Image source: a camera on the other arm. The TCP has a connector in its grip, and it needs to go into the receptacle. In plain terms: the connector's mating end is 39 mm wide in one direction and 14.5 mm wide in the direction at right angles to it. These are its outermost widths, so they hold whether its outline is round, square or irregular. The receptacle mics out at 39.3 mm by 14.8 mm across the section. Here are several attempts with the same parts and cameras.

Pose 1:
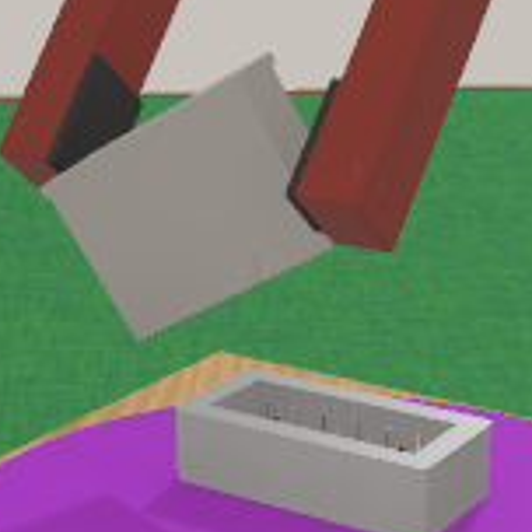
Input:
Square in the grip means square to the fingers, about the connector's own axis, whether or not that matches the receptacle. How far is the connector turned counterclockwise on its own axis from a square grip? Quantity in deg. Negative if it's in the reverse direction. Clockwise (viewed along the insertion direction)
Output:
18
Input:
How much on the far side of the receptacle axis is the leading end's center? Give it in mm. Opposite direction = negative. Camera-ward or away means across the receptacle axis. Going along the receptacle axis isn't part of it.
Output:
9.0
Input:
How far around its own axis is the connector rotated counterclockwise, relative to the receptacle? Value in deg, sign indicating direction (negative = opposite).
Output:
15
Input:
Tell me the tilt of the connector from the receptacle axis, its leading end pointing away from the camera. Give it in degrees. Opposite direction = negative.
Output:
-5
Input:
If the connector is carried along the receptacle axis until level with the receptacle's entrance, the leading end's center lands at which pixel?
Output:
(247, 395)
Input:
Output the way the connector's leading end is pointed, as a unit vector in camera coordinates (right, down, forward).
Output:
[0.49, 0.82, 0.30]
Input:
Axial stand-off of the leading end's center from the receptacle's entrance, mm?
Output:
20.0 mm

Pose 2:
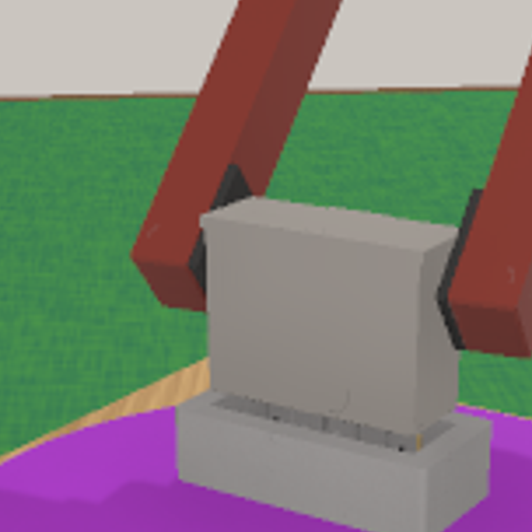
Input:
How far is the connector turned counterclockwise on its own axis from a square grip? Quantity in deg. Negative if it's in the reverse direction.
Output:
-8
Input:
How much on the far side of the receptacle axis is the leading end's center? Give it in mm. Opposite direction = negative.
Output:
0.0
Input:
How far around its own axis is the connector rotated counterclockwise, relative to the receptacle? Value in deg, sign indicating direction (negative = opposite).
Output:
0
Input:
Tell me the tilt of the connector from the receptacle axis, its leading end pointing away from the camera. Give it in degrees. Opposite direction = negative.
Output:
0
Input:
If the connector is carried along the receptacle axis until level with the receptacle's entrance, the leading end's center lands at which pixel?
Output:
(331, 414)
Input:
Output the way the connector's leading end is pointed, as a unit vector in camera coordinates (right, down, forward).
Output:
[0.01, 0.90, 0.43]
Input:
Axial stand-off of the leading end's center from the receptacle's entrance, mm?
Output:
2.6 mm

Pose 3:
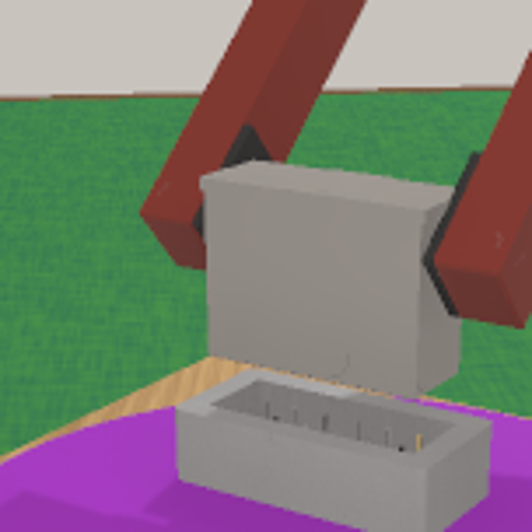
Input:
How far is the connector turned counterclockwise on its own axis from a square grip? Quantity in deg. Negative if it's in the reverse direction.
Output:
0
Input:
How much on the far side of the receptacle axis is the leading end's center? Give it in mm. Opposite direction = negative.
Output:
0.0
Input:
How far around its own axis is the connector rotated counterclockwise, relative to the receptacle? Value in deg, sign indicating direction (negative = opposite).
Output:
0
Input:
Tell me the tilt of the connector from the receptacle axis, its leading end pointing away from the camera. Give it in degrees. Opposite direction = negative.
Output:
0
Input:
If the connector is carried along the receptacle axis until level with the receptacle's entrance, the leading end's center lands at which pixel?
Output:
(331, 414)
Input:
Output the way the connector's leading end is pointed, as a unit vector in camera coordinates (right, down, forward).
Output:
[0.01, 0.90, 0.43]
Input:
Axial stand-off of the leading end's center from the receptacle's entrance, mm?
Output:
8.6 mm

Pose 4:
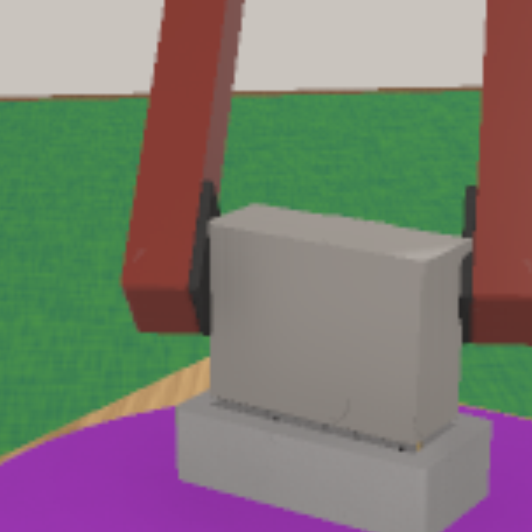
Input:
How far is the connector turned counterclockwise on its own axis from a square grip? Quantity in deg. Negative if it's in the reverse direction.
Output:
-26
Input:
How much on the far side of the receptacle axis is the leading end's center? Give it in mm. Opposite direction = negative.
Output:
0.0
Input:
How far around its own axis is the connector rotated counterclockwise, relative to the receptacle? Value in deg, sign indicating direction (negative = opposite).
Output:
0
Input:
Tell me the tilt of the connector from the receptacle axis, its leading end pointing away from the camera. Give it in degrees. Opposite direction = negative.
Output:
0
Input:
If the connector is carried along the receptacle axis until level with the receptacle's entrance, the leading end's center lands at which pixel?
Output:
(331, 414)
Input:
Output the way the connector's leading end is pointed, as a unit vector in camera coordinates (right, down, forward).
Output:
[0.00, 0.90, 0.43]
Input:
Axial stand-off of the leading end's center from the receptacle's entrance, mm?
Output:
1.2 mm

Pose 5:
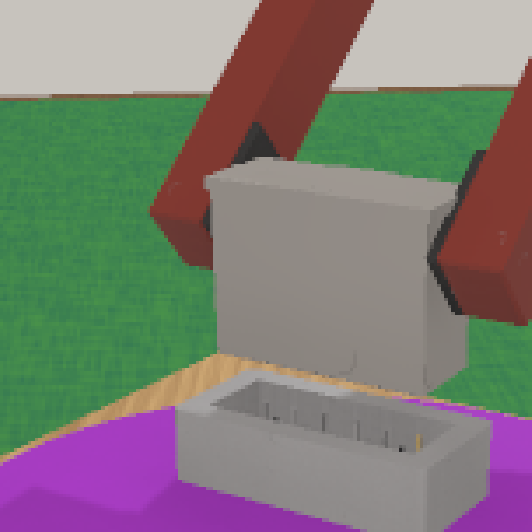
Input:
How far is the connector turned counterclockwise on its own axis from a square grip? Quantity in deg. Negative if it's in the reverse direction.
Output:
0
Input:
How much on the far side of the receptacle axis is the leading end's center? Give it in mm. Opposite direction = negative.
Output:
2.1
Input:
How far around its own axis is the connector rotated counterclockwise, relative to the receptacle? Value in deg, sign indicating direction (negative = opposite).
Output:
0
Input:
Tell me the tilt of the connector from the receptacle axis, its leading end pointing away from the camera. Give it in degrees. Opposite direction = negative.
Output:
2
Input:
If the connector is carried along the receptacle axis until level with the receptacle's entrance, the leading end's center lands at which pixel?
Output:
(339, 409)
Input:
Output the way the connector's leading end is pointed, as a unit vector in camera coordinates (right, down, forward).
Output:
[0.03, 0.89, 0.46]
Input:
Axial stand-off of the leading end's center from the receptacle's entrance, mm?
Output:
8.7 mm

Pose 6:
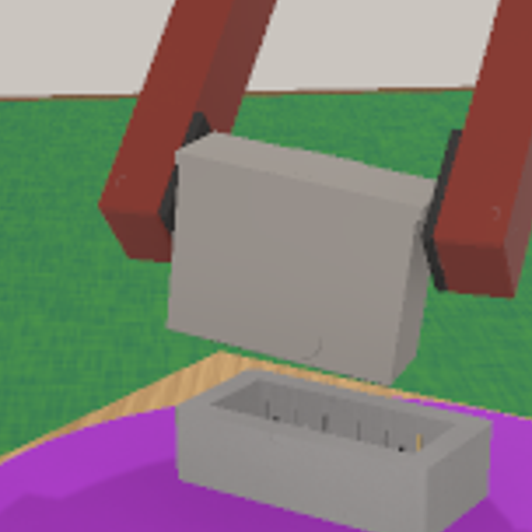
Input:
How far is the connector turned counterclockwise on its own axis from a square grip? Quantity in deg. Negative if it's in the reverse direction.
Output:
0
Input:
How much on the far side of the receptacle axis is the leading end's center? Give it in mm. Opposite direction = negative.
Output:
4.5
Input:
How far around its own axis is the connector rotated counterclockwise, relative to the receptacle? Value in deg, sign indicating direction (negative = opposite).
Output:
12
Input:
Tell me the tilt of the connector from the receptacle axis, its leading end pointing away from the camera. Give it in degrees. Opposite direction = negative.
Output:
4
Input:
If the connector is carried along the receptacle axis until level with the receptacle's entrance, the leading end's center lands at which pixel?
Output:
(291, 404)
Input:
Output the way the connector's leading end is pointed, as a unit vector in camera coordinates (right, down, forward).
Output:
[-0.11, 0.86, 0.49]
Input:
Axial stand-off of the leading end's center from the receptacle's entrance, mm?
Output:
10.8 mm

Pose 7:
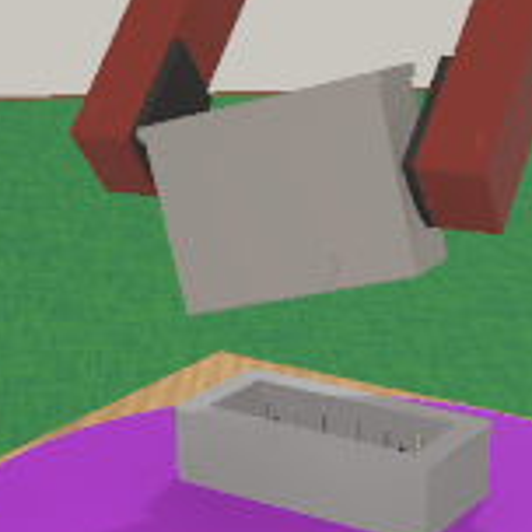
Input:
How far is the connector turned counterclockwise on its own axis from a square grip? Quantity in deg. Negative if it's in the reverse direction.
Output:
3
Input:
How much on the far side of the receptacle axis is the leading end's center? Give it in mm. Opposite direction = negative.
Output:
-4.5
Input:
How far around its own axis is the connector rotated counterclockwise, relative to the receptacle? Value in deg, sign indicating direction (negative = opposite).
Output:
11
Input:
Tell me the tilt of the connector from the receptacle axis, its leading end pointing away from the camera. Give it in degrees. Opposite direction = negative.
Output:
-9
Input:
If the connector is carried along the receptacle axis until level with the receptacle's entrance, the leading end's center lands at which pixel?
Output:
(315, 424)
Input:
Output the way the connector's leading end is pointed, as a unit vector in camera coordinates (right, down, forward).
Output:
[0.23, 0.94, 0.26]
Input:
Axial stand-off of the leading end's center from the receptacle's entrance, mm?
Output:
23.0 mm

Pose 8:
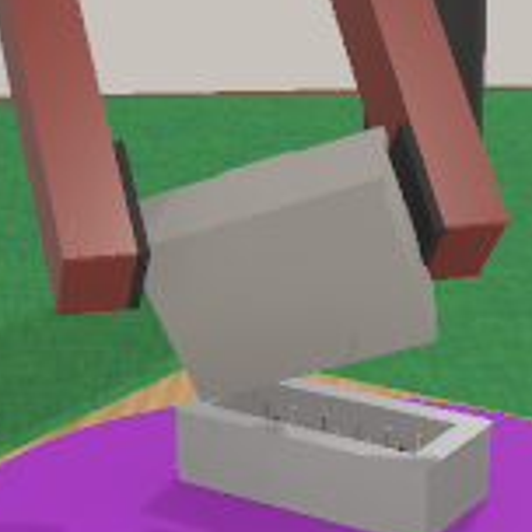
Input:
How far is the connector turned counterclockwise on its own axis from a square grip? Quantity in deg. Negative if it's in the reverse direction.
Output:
-22
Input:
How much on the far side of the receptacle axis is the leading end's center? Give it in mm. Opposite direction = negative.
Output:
-3.2
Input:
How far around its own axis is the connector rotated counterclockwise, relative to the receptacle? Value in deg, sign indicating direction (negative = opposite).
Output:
27
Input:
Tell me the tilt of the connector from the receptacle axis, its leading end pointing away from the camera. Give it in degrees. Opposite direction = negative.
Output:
16
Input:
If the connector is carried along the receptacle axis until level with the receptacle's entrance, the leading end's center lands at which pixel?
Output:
(318, 421)
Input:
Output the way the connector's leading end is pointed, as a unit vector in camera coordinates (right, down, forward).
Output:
[0.34, 0.71, 0.62]
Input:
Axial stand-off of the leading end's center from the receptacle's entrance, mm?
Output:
13.0 mm
